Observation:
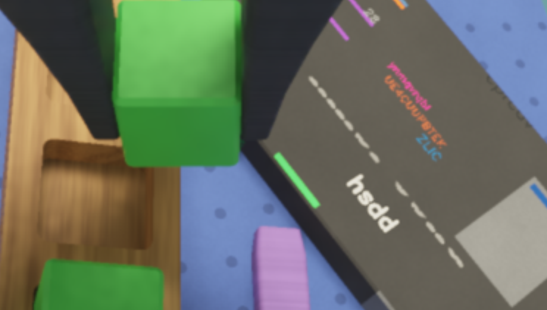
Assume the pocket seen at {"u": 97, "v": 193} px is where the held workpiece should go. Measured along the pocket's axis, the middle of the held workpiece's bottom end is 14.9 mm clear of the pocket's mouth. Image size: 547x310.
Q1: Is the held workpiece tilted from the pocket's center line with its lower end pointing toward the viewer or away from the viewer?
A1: away

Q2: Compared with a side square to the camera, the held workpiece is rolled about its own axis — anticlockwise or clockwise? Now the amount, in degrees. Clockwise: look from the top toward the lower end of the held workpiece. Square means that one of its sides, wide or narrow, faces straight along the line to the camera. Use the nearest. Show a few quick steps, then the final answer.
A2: Across its lower end, its midline runs from (132, 119) to (233, 119)
Square to the camera, that would run from (132, 122) to (232, 115)
So it's rolled about 5° clockwise
So: 5° clockwise

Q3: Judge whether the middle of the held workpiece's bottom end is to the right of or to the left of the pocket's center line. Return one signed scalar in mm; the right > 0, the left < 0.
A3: 8.7

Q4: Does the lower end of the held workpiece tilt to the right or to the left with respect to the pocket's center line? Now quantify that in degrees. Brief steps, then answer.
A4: Lower end at (183, 119)
20 mm back along its center line: (177, 51)
If it were straight, that would be at (213, 52)
The difference has a component of 33.8 px to the left
At about 6.79 px/mm, that's 33.8 / 6.79 = 5.0 mm
Its top leans asin(5.0 / 20) = 14° that way, so its lower end points to the right
So: 14° right

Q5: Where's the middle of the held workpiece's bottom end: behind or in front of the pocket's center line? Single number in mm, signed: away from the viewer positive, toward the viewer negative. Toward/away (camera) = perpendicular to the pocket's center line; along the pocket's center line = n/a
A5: 11.5

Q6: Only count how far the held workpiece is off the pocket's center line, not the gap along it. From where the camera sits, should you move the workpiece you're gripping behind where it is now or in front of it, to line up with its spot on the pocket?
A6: In front
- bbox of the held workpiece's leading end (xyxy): [131, 76, 233, 164]
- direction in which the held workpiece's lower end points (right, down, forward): [0.00, 0.37, 0.93]
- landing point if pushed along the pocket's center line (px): (164, 160)
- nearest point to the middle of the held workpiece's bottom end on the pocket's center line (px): (111, 154)
